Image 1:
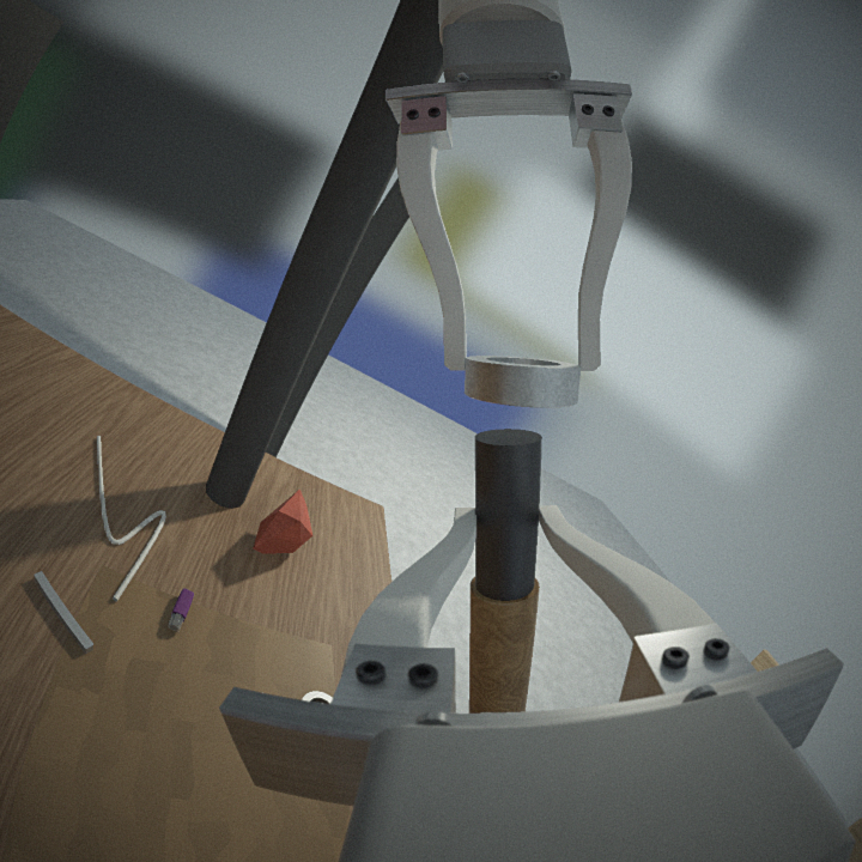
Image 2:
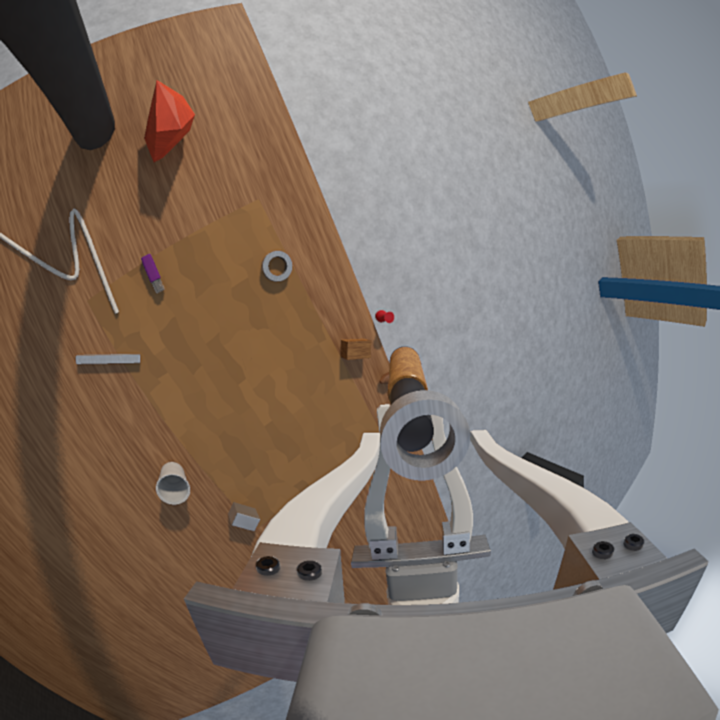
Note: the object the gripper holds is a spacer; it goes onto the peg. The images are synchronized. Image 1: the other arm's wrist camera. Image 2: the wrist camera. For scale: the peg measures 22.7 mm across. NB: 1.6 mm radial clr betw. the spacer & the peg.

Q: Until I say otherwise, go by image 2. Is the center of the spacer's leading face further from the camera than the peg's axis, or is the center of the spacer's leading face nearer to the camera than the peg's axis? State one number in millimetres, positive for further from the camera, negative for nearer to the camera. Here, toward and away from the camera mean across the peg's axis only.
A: -6.0
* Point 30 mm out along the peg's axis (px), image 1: (507, 346)
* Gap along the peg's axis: 12.5 mm
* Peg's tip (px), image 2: (411, 432)
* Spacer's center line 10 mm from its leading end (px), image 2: (425, 440)
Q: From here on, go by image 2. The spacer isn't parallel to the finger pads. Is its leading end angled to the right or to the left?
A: Left
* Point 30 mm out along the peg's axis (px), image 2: (414, 461)
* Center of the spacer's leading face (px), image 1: (521, 396)
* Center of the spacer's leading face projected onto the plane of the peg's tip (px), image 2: (420, 419)
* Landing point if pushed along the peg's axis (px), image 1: (520, 431)
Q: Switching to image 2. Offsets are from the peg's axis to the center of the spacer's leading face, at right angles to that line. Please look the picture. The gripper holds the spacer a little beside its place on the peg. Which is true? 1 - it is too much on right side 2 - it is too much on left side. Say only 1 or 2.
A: 1
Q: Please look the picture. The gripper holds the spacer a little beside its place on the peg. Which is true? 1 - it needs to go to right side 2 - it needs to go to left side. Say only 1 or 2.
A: 2
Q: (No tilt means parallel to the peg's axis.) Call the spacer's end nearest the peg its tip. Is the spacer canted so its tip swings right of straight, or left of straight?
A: Left
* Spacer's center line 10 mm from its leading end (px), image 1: (523, 367)
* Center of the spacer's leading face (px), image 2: (422, 430)
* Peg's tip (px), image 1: (508, 436)
